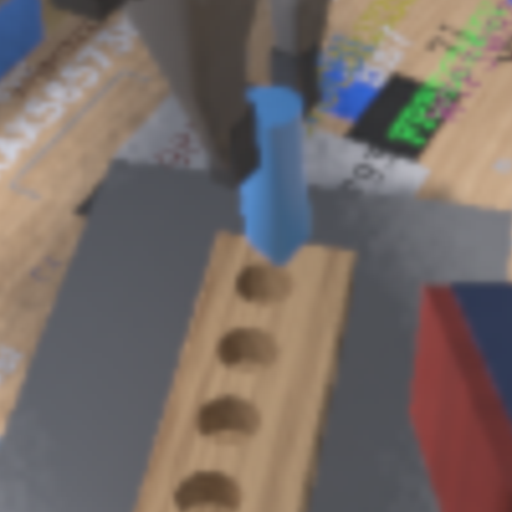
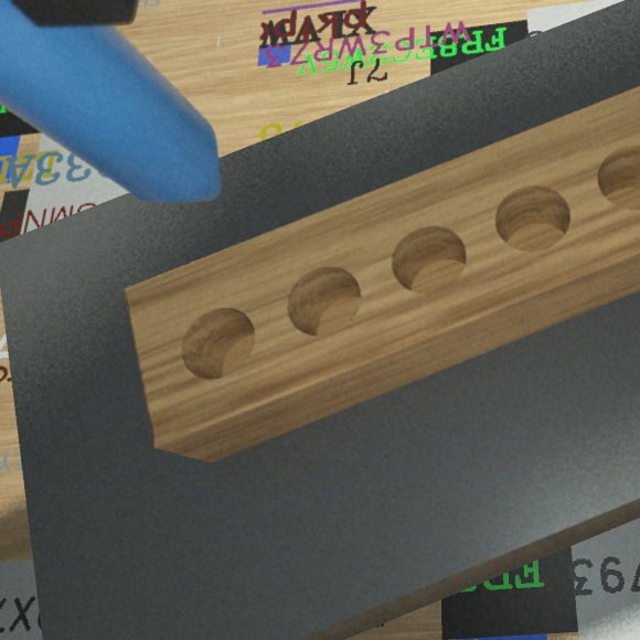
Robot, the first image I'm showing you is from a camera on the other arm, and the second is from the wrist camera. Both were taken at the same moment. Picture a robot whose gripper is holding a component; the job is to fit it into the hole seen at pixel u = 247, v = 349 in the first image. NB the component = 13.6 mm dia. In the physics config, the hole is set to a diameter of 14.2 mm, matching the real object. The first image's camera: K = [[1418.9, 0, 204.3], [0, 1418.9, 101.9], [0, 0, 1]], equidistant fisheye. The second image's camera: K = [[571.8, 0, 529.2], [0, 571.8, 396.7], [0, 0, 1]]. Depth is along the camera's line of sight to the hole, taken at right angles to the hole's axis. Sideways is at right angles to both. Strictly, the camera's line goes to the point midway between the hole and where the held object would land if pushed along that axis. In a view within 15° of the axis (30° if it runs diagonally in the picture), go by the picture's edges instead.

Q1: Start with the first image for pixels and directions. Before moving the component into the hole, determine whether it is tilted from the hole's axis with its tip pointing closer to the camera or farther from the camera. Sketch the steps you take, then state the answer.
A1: If it were straight, the component would be seen about 44° from end-on
It's seen about 47° from end-on
Its top leans 47 - 44 = 3° farther from the camera, so its tip points closer to the camera
=> Closer
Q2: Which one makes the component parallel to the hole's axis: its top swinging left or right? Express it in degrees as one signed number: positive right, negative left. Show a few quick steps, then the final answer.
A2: Tip at (280, 259)
30 mm back along its center line: (271, 150)
If it were straight, that would be at (283, 156)
The difference has a component of 12.2 px left
At about 4.96 px/mm, that's 12.2 / 4.96 = 2.5 mm
Its top leans asin(2.5 / 30) = 5° that way, so its tip points right
=> 5
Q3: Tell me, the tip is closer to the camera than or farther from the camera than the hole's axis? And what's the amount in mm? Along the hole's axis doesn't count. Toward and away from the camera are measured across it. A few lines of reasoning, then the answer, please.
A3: The first image: tip at (280, 259), hole at (247, 349)
The second image: tip at (207, 188), hole at (324, 300)
Let g be the gap along the axis, d the offset away from the first image's camera, and s the offset to the right in the first image
s ≈ 7.0 mm
In the first image it looks 19.4 mm out along the axis: 0.65 g + 0.76 d - 0.01 s = 19.4
In the second image it looks -0.5 mm across the axis (right is positive): -0.97 d + 0.23 s = -0.5
Solving: g = 27.4 mm, d = 2.2 mm
=> Farther, 2.2 mm
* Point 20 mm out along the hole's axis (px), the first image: (247, 290)
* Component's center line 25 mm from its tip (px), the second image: (47, 54)
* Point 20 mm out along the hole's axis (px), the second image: (267, 243)
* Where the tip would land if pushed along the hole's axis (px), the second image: (298, 278)
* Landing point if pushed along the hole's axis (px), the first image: (278, 342)
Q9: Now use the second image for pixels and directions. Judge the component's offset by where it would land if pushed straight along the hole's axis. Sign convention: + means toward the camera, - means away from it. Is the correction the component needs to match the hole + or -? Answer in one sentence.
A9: The correction is +.
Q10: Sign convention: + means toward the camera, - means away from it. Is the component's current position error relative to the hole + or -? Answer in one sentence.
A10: The error is -.
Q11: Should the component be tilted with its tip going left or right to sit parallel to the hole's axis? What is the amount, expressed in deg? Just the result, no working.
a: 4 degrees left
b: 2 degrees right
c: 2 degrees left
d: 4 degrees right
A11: a
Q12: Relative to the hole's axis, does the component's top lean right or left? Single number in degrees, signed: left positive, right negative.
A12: 4
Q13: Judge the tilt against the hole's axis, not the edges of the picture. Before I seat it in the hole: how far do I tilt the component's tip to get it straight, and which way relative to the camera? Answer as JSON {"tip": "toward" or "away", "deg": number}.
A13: {"tip": "toward", "deg": 4}
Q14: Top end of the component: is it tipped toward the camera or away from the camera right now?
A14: toward
